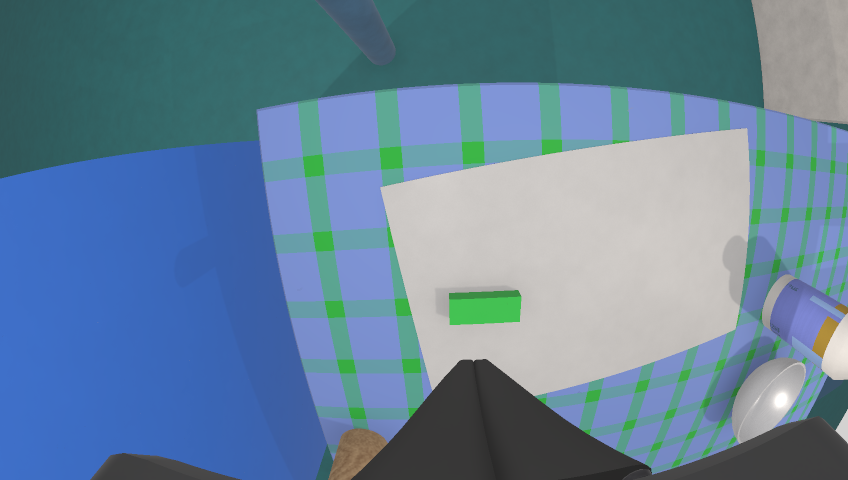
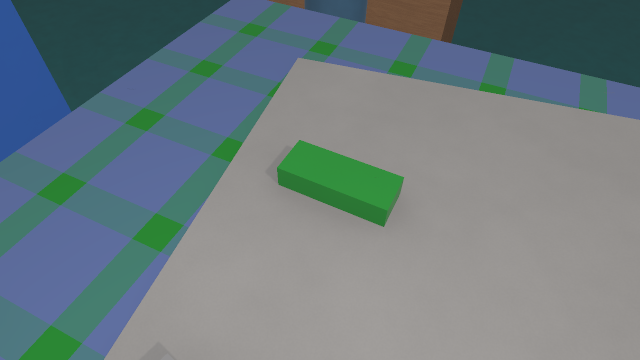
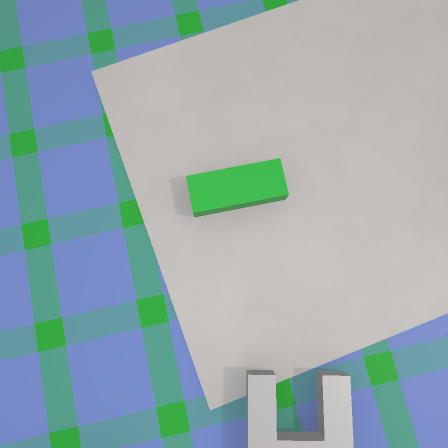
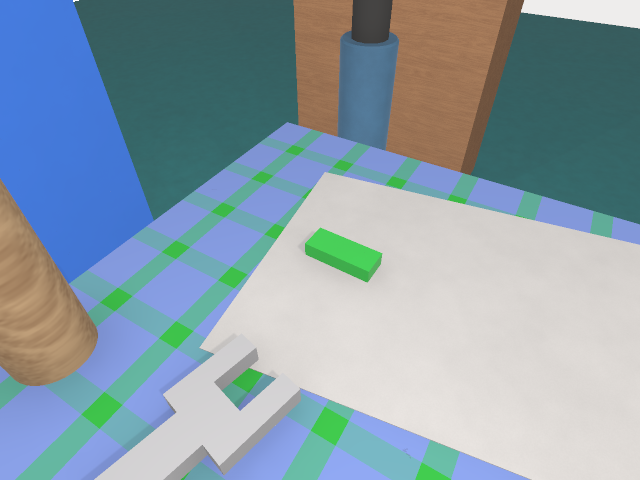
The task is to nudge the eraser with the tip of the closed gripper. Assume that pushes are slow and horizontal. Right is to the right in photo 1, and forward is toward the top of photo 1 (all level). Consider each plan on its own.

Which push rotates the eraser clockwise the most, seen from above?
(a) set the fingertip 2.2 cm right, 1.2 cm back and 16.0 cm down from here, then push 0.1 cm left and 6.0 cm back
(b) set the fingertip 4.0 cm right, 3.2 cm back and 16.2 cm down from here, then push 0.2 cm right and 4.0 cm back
(b)

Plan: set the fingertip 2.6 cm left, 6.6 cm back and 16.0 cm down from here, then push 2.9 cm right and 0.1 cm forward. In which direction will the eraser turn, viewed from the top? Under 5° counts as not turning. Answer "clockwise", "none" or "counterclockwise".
none

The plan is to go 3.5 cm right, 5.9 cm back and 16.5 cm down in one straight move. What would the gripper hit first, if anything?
The eraser

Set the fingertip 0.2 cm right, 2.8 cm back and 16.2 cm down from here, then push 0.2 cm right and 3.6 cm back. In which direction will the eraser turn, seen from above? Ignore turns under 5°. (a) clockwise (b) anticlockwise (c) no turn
b

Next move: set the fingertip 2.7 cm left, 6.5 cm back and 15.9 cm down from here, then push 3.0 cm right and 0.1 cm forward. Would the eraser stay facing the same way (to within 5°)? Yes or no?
Yes

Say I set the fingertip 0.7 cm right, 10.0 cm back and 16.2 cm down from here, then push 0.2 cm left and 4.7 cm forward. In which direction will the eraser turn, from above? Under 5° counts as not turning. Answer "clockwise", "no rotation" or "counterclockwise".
clockwise

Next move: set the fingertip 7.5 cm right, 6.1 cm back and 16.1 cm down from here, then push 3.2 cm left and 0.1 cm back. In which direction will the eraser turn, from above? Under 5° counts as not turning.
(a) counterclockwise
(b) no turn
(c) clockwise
b

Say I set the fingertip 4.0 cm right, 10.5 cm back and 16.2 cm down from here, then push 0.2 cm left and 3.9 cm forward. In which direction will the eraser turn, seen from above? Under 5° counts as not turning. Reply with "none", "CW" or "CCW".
CCW

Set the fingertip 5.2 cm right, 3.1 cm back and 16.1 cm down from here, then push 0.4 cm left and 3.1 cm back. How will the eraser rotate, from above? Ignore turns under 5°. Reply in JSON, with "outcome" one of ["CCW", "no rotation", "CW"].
{"outcome": "CW"}

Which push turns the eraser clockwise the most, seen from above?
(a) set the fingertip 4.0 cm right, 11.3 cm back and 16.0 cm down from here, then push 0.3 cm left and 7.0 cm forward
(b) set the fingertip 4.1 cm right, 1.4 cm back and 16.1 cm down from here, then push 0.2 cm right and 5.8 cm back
(b)

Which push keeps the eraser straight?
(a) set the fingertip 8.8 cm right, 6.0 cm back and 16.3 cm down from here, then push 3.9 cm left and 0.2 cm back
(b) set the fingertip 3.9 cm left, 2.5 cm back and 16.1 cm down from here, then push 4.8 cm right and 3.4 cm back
(a)
